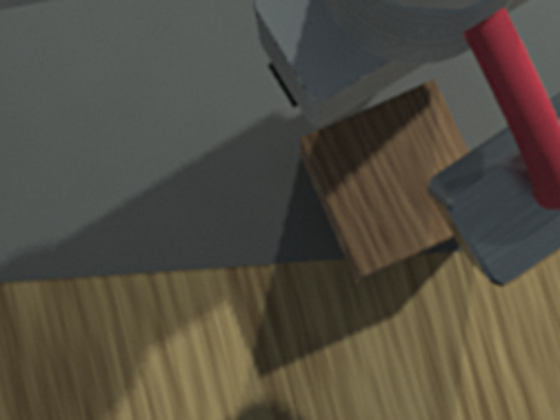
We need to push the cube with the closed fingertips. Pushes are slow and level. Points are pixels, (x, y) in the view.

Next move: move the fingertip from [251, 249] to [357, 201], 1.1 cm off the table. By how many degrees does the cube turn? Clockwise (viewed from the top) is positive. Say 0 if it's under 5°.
0

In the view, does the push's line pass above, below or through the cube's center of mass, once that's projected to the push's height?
Through it

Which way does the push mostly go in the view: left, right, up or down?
right
